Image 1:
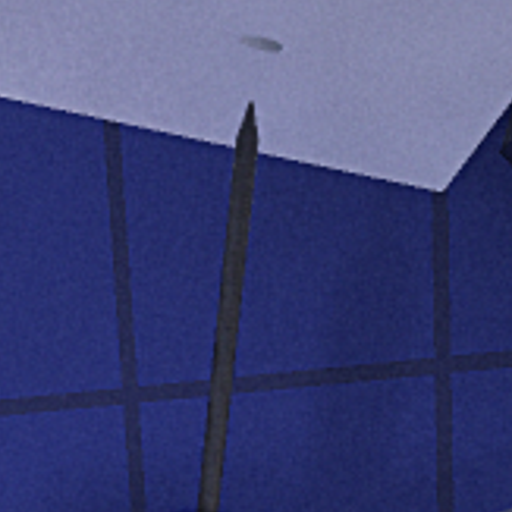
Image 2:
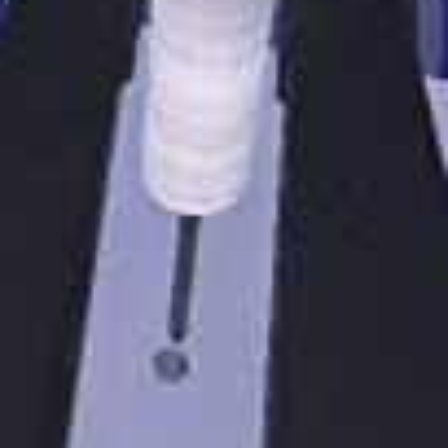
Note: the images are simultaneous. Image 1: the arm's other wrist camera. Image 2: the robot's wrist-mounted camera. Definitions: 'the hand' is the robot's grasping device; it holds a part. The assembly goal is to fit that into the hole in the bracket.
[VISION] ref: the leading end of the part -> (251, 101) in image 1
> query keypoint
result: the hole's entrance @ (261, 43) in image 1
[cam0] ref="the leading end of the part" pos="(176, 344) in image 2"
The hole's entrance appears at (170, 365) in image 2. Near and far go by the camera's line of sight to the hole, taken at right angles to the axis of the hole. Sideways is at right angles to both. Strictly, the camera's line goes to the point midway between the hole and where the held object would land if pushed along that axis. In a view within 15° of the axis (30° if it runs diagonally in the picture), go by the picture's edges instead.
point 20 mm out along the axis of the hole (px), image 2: (203, 287)
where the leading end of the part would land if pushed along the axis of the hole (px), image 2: (169, 360)
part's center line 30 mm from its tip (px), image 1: (214, 444)
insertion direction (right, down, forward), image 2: [-0.14, 0.60, 0.79]
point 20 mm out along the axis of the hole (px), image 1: (209, 278)
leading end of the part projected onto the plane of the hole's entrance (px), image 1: (263, 45)
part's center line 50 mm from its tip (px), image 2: (201, 105)
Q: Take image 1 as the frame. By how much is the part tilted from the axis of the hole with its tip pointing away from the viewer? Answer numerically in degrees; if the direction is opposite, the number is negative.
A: 0
